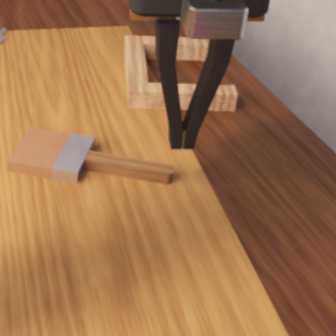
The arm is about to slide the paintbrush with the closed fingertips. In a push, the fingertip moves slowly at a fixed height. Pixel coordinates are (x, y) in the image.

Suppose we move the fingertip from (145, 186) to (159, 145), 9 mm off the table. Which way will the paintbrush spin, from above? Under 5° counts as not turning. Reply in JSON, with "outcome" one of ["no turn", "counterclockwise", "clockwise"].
{"outcome": "counterclockwise"}
